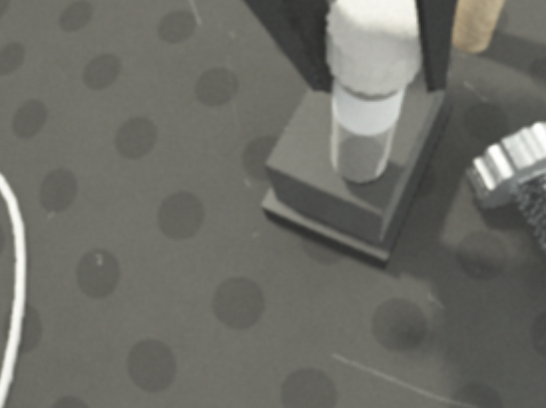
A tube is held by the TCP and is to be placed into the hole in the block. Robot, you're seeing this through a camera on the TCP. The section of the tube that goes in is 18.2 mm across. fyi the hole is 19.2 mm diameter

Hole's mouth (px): (360, 159)
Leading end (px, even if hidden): (359, 158)
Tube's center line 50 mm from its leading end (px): (370, 76)
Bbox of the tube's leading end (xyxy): [334, 136, 383, 181]
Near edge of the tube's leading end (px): (358, 181)
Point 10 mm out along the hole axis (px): (361, 146)
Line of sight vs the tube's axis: 24°
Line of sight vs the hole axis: 25°
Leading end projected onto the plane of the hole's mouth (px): (358, 170)

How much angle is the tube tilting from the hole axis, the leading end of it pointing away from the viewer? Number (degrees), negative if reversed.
1

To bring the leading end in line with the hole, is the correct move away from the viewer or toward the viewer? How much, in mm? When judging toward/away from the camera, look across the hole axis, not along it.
Away, 4.4 mm
